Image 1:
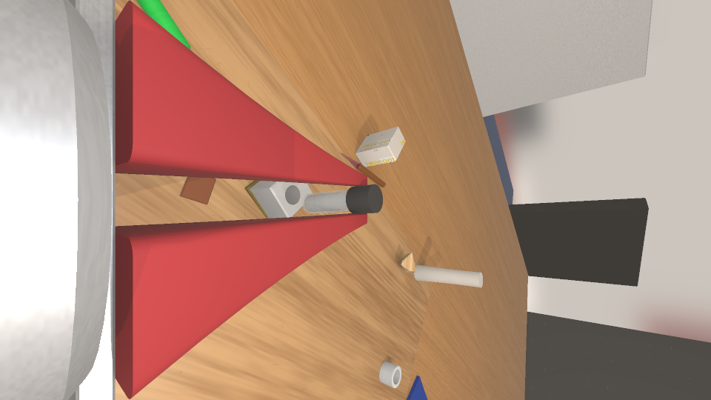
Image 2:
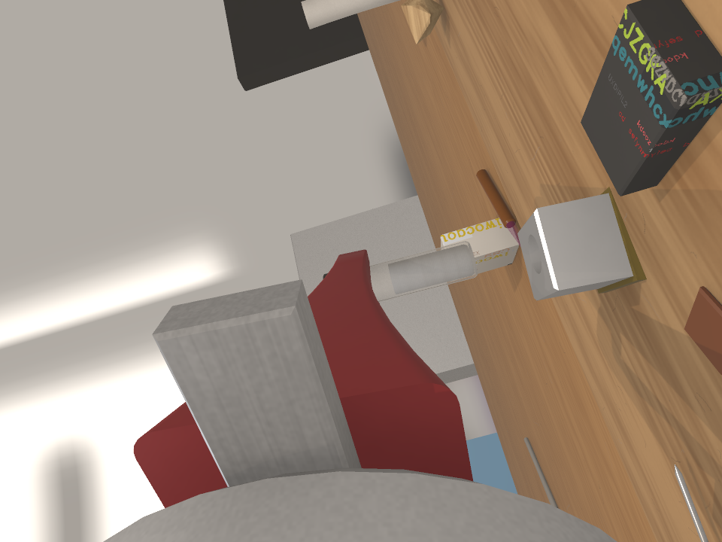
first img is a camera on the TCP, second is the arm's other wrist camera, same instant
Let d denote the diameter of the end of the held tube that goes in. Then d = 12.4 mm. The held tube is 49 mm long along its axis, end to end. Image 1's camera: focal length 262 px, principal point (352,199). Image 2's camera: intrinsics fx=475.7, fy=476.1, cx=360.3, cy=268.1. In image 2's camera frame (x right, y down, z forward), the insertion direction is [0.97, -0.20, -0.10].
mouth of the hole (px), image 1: (292,195)
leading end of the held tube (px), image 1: (308,203)
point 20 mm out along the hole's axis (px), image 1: (313,194)
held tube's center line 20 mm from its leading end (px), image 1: (333,201)
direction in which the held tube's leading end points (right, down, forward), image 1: [-0.80, 0.06, 0.60]
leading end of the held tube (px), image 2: (472,258)
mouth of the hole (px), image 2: (534,254)
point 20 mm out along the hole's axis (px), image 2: (475,266)
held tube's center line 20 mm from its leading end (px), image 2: (412,273)
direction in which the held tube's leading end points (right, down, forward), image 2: [0.96, -0.25, -0.13]
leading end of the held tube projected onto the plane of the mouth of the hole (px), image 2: (538,245)
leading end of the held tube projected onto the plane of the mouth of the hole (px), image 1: (286,203)
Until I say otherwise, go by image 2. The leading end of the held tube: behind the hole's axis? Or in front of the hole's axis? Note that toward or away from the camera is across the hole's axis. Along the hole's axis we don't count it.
in front
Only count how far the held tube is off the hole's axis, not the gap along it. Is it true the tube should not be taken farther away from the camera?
No
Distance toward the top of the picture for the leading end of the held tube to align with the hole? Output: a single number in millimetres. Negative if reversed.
-2.6
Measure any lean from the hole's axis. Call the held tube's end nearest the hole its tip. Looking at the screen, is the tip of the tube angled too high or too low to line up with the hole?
Too high
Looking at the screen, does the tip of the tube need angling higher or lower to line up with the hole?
Lower
